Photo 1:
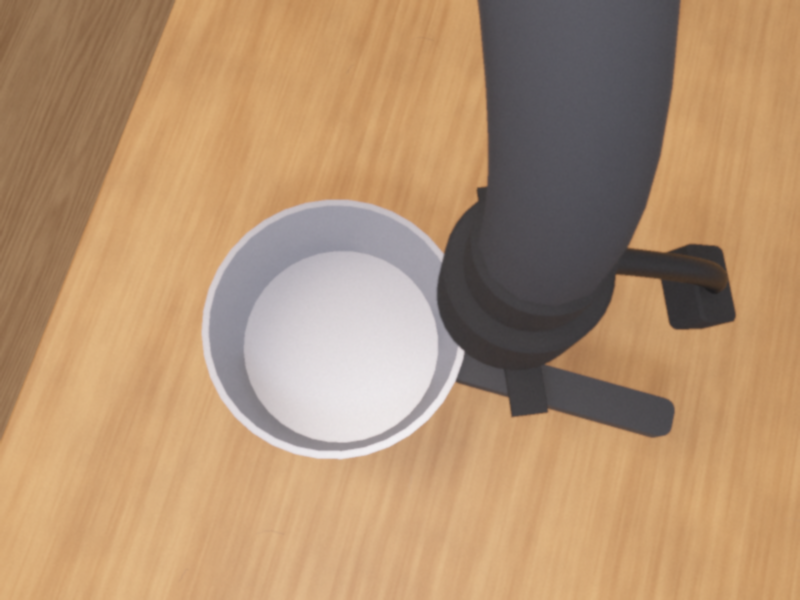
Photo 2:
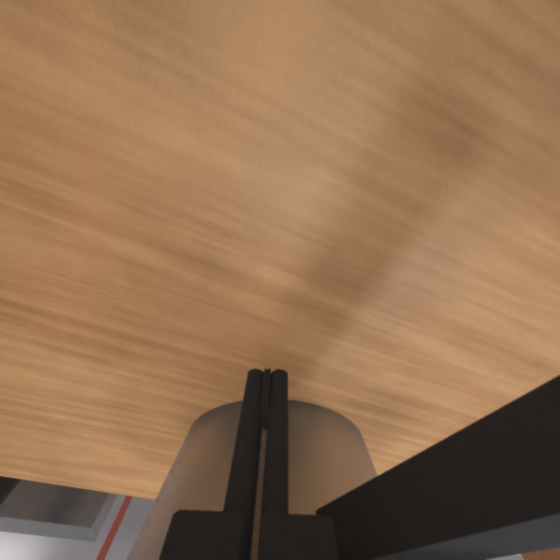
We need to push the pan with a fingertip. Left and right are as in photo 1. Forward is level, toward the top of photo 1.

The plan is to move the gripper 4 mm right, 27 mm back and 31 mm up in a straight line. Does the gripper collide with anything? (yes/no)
yes
